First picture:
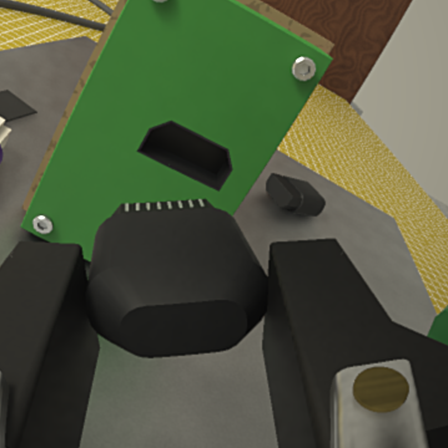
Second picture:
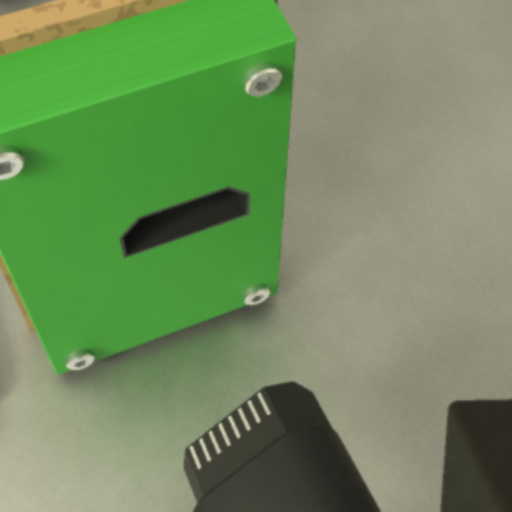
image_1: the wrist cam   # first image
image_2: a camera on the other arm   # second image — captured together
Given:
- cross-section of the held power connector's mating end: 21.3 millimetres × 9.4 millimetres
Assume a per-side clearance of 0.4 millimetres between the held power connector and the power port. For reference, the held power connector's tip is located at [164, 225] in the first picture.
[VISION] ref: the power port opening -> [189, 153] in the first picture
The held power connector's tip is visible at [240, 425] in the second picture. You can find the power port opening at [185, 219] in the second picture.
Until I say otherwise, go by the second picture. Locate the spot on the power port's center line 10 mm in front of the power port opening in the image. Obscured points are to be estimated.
[206, 269]
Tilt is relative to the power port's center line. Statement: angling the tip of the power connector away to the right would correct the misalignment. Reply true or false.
true
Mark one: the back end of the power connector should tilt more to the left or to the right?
left
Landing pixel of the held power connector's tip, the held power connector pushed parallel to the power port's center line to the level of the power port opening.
[162, 230]
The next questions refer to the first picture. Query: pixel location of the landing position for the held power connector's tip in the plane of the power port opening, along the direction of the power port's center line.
[172, 149]
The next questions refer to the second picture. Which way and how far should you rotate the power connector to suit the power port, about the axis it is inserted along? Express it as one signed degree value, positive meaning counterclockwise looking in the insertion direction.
-30°
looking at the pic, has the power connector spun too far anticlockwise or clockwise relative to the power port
anticlockwise
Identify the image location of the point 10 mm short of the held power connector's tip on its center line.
[269, 486]
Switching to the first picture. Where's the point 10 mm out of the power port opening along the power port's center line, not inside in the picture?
[188, 171]
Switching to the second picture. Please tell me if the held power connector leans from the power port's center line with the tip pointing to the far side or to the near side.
Far side
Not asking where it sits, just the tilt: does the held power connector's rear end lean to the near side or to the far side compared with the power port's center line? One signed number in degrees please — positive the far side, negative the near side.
-11
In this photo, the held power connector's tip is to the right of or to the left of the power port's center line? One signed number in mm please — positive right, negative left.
-4.3
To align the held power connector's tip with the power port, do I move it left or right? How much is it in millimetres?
Right, 4.3 mm
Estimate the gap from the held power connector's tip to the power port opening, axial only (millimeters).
34.9 mm
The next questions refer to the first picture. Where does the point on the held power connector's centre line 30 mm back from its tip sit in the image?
[181, 317]
